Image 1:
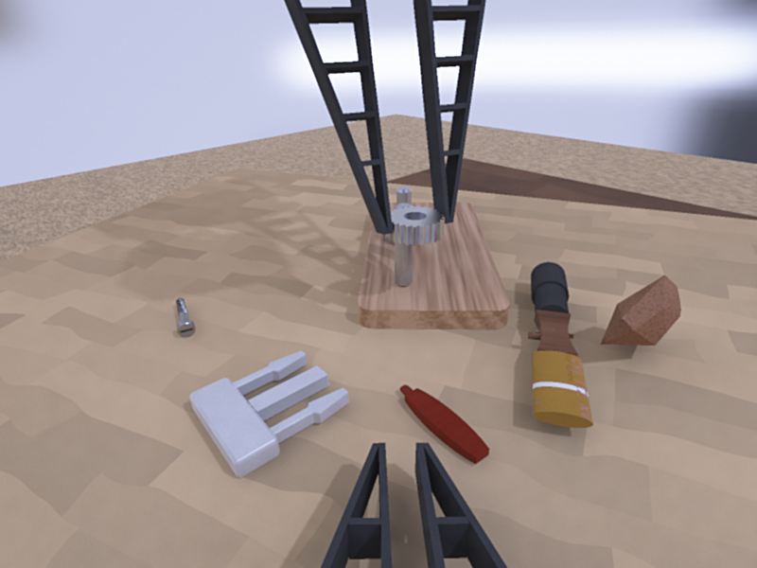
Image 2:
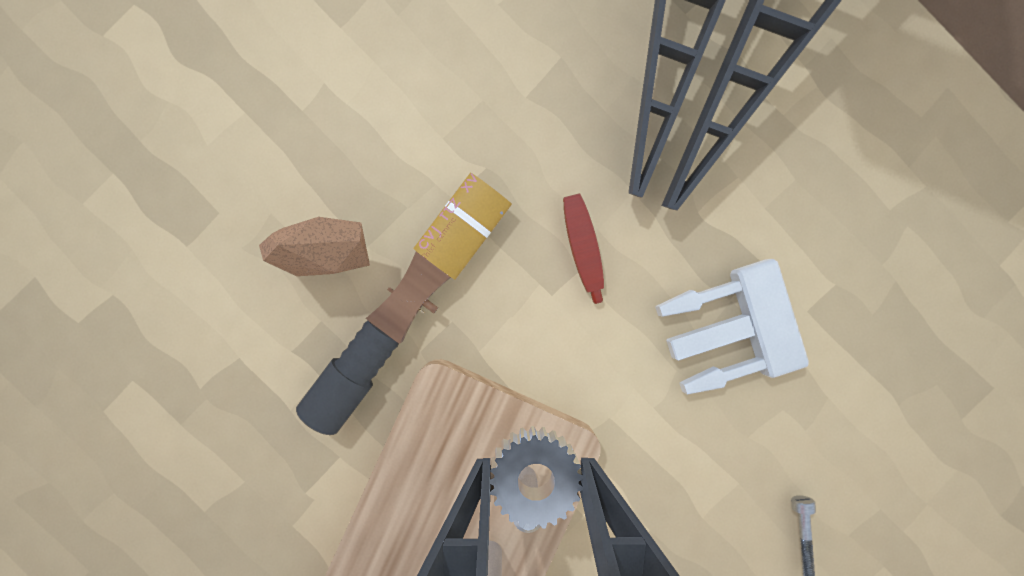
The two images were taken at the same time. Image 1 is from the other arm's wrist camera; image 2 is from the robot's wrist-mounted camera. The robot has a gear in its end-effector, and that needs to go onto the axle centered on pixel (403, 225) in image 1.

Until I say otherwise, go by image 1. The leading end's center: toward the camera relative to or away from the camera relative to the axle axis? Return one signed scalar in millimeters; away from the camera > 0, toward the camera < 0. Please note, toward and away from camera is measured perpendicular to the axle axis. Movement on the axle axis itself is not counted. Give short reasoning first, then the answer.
Image 1: leading end at (414, 233), axle at (403, 225)
Image 2: leading end at (534, 470), axle at (528, 520)
Let g be the gap along the axis, d the offset away from image 1's camera, and s the offset to the right in image 1
s ≈ 4.9 mm
In image 1 it looks -3.5 mm out along the axis: 0.93 g + 0.37 d = -3.5
In image 2 it looks -12.2 mm out along the axis: 0.45 g + 0.76 d - 0.46 s = -12.2
Solving: g = 1.9 mm, d = -14.2 mm
Final answer: -14.2
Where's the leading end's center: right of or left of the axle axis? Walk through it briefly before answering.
Leading end at (414, 233), axle at (403, 225)
Gap along the axis ≈ 1.9 mm
Pushed straight on, it lands at (414, 237)
Its miss has a component of 11.2 px right
Scale that way ≈ 2.27 px/mm
Offset = 11.2 / 2.27 = 4.9 mm
Final answer: right
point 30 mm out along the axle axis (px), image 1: (403, 159)
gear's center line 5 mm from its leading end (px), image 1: (415, 222)
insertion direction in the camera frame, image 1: [0.03, 0.87, 0.49]
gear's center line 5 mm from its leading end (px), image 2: (535, 477)
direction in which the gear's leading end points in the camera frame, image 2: [-0.02, -0.01, 1.00]
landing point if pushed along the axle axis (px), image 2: (533, 467)
